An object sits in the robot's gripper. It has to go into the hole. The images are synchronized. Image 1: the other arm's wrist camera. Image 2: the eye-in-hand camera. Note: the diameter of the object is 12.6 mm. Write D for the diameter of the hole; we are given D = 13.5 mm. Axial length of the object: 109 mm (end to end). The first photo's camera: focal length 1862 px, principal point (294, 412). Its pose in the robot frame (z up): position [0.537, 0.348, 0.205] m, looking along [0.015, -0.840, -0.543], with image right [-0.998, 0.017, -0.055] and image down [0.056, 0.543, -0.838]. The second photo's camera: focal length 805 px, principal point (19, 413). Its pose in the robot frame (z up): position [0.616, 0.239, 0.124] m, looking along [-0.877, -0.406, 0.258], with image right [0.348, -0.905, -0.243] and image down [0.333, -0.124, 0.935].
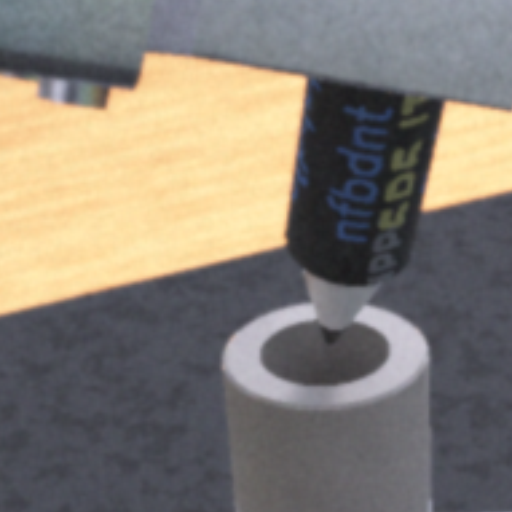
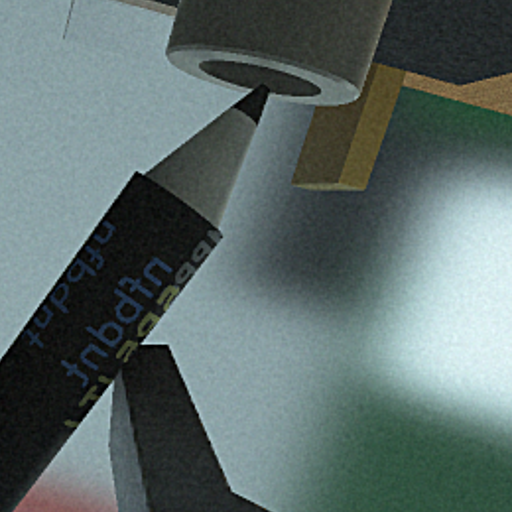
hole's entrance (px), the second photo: (258, 79)
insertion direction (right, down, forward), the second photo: [0.24, -0.93, -0.26]
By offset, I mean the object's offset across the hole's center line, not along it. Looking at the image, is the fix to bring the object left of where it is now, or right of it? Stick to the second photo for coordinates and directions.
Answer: The fix is to bring it left.
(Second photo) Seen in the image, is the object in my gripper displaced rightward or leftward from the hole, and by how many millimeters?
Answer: Rightward, 1 mm
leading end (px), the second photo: (265, 87)
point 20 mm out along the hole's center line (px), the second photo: (203, 259)
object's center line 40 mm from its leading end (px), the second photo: (53, 374)
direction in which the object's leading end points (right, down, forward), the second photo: [0.58, -0.78, -0.24]
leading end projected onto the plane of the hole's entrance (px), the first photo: (330, 343)
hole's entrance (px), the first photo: (324, 351)
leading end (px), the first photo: (330, 339)
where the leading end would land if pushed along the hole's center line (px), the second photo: (267, 83)
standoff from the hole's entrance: 0.000 m
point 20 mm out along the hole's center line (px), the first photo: (315, 174)
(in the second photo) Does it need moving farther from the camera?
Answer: No.
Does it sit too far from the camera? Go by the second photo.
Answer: Yes.
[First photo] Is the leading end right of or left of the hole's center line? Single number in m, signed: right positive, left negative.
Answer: 0.001
